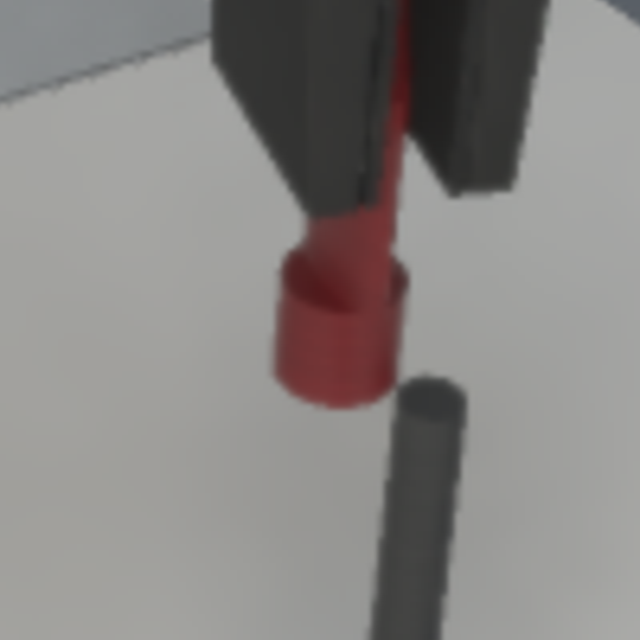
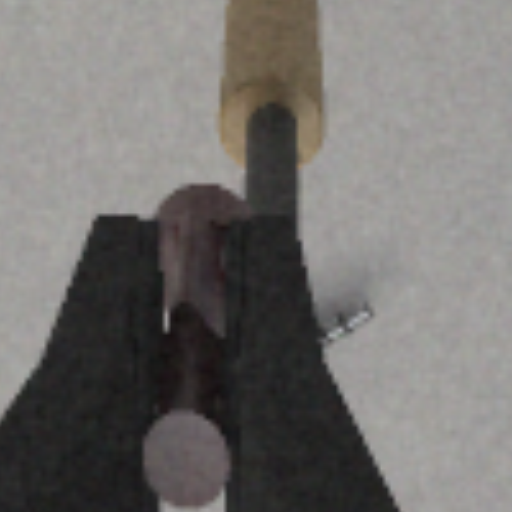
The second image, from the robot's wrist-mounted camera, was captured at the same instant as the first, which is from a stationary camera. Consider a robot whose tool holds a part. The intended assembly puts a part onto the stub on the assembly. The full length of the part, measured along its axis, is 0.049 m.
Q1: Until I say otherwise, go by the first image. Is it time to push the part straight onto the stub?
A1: No. Shift the part 8.1 mm right and 1.8 mm toward the camera. Then slide it straight on.
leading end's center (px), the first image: (334, 371)
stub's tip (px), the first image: (431, 398)
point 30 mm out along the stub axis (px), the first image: (465, 99)
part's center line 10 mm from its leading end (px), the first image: (344, 274)
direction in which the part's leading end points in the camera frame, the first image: [-0.03, 0.85, 0.53]
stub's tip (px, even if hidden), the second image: (271, 278)
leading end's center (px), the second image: (203, 232)
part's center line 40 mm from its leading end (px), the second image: (189, 413)
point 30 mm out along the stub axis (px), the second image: (270, 413)
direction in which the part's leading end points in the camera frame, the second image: [0.00, -0.26, 0.97]
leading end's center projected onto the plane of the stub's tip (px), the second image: (203, 231)
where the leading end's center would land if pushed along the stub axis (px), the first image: (334, 373)

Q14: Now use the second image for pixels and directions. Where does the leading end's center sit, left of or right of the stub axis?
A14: left

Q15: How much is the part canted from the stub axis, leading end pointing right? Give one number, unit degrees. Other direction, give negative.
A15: 0
